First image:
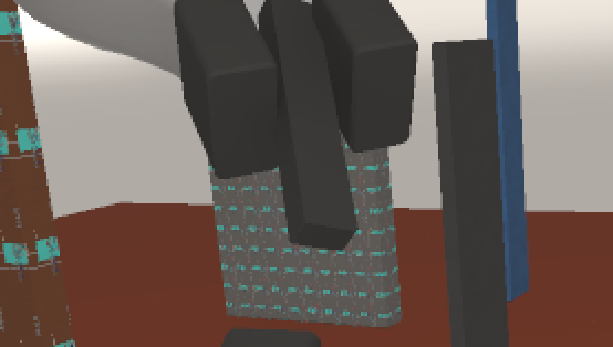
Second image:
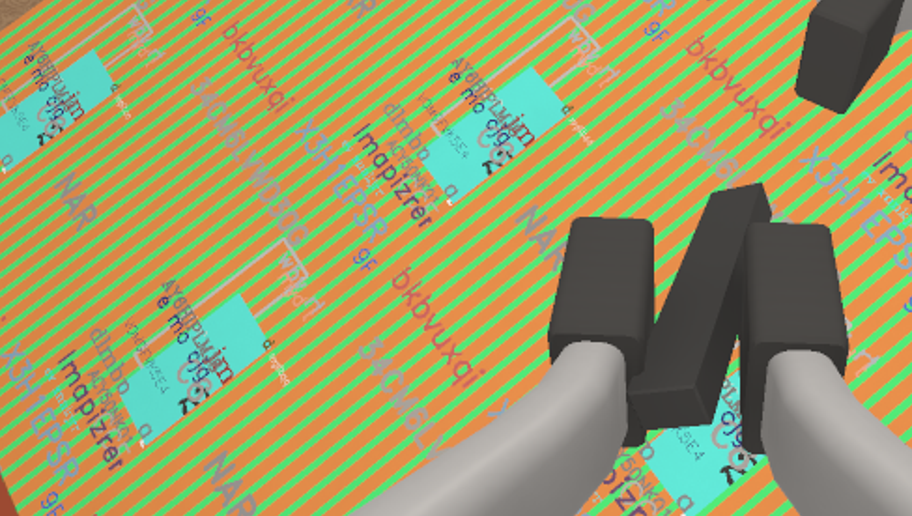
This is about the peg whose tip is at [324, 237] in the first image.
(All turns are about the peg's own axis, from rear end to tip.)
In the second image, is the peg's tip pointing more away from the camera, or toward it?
Away

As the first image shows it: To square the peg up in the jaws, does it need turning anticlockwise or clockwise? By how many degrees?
20° anticlockwise

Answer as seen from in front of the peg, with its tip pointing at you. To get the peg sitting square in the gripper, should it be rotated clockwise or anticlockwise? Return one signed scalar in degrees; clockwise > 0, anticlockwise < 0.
-20

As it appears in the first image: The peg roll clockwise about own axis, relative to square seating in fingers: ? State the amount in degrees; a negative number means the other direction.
+20
